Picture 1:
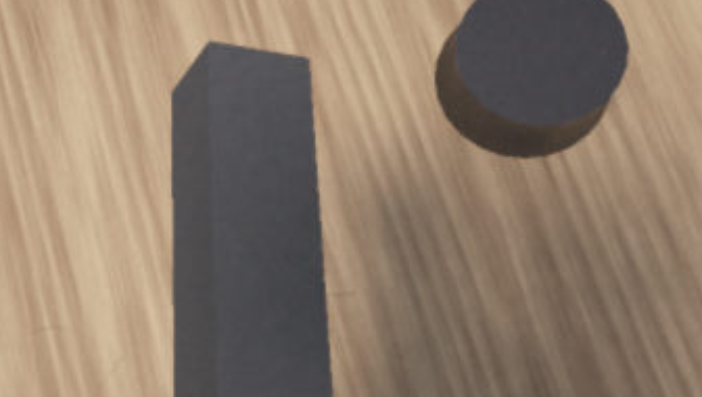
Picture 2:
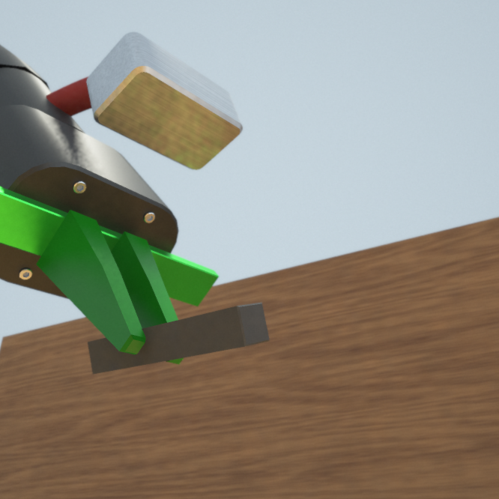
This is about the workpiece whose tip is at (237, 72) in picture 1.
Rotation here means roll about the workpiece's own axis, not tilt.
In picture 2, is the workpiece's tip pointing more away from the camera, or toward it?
Toward
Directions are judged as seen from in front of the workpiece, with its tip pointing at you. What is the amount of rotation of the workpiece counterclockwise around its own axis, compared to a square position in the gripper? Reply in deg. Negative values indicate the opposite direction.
18.4
